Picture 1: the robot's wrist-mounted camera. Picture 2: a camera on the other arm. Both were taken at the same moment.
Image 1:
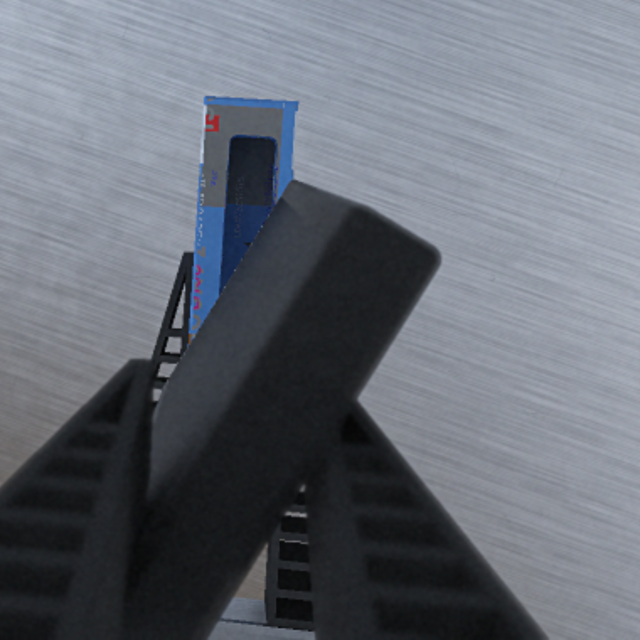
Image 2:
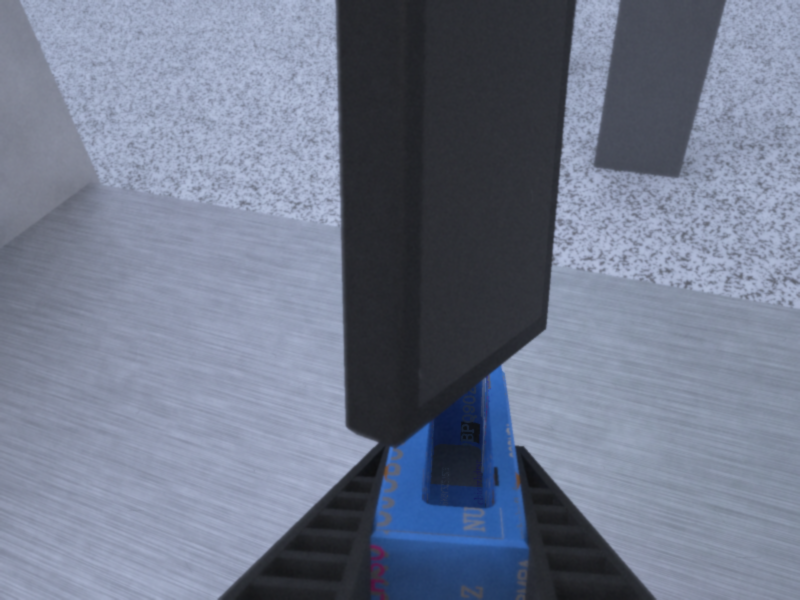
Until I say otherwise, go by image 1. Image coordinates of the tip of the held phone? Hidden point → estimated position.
(244, 296)

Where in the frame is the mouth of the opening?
(245, 259)

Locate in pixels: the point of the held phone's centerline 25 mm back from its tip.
(245, 313)

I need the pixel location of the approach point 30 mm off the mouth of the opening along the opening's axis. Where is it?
(246, 273)

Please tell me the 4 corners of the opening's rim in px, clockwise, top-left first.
(229, 134), (278, 137), (262, 385), (213, 381)

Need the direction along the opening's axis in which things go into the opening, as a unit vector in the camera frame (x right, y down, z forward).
[0.11, 0.02, 0.99]

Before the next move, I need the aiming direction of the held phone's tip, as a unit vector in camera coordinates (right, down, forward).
[0.11, 0.02, 0.99]

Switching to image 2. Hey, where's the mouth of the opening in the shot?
(459, 414)

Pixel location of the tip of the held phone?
(463, 375)

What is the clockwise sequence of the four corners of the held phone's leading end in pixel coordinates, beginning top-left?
(356, 434), (507, 328), (538, 334), (395, 448)

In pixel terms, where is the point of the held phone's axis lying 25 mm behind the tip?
(469, 228)

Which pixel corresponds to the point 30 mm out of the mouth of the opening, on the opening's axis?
(466, 255)

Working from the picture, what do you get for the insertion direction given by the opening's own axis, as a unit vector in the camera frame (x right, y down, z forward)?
[-0.01, 0.95, 0.32]

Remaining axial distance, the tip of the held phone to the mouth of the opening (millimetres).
11 mm

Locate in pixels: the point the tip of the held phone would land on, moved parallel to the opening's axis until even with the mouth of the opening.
(460, 433)

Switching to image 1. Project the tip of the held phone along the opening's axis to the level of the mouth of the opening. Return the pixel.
(244, 290)

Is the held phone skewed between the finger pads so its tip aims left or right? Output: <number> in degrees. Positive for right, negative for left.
0

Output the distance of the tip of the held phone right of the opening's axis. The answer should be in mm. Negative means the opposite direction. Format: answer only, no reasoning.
0

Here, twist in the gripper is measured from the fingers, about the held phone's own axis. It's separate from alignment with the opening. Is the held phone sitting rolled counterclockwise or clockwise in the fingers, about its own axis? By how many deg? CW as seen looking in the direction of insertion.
28 degrees clockwise

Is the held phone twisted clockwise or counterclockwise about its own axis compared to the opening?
Clockwise

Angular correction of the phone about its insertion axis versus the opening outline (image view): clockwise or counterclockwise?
counterclockwise

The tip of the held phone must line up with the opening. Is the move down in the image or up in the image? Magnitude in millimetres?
7 mm up

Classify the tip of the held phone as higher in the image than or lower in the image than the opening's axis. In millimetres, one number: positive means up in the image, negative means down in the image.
-7
